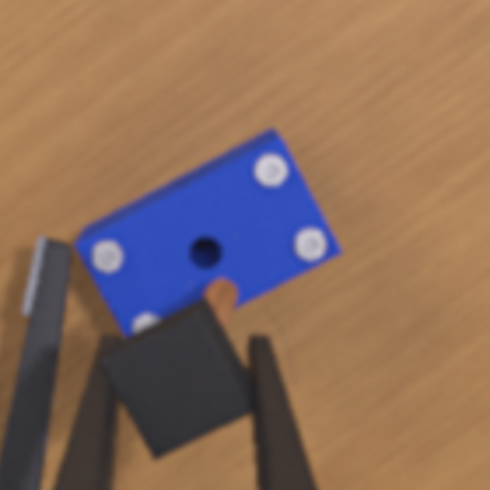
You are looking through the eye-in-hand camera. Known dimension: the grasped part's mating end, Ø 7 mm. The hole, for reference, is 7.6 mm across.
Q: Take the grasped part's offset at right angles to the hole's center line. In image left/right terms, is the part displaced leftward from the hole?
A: No
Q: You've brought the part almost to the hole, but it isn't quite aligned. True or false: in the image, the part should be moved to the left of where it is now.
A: True
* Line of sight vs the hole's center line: 12°
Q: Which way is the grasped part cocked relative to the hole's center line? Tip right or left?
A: Right
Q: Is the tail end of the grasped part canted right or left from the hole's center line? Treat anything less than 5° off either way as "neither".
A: Left
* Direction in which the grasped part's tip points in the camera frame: [0.16, -0.10, 0.98]
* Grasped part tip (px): (222, 294)
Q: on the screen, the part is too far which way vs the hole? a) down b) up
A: a
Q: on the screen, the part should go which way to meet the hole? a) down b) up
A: b
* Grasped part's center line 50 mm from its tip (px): (185, 366)
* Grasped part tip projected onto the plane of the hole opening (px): (221, 285)
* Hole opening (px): (205, 252)
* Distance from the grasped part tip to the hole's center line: 0.8 cm
